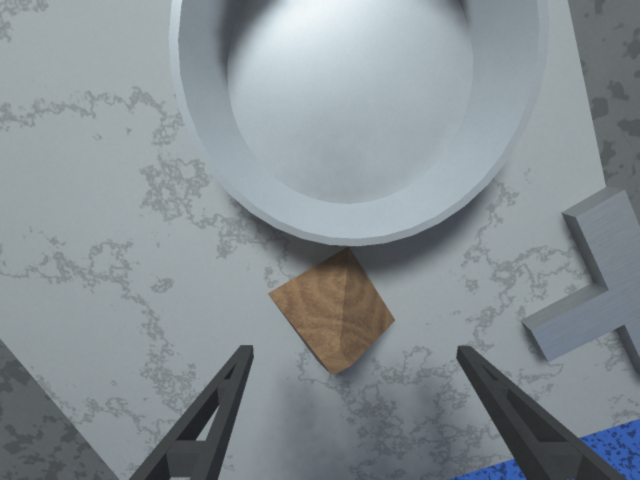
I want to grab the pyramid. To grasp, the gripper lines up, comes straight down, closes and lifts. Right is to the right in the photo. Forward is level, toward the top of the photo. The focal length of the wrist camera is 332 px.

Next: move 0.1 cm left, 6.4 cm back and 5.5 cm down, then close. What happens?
The fingers miss it, and close on air.
